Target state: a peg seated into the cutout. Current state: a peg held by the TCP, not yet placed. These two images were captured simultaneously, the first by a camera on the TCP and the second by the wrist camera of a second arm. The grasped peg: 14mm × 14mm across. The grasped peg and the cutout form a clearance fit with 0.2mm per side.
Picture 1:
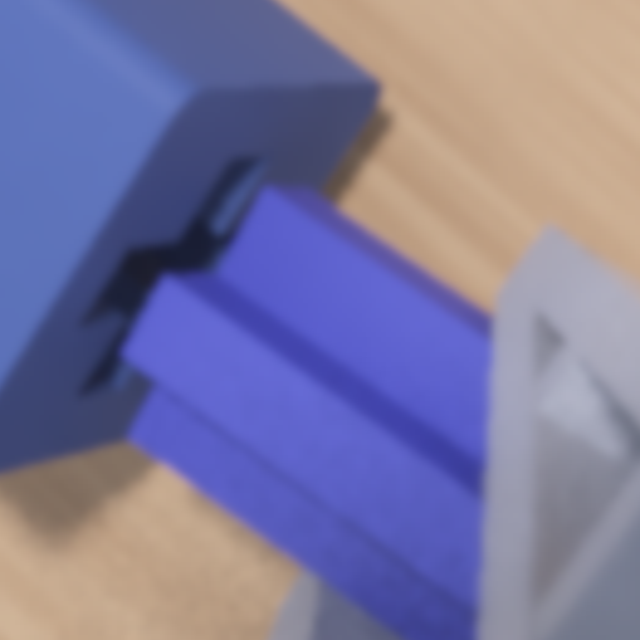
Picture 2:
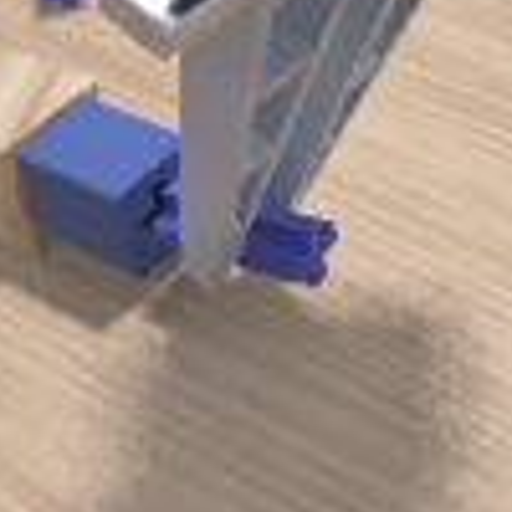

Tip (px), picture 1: (217, 312)
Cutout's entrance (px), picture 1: (173, 276)
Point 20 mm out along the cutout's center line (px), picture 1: (491, 536)
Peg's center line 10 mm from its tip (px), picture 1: (379, 427)
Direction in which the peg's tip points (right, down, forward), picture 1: [-0.79, -0.55, 0.27]
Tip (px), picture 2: (175, 213)
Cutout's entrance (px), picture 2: (165, 209)
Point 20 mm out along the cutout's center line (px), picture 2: (240, 242)
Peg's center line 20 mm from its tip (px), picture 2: (255, 235)
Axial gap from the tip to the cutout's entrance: 2.8 mm
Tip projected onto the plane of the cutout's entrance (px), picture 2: (165, 208)
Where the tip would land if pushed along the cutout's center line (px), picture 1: (173, 276)
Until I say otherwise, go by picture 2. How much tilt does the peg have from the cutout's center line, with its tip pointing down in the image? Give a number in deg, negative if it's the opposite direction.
7
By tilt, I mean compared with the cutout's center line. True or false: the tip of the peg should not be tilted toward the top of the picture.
False
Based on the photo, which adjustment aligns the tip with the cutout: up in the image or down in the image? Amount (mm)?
0.0 mm
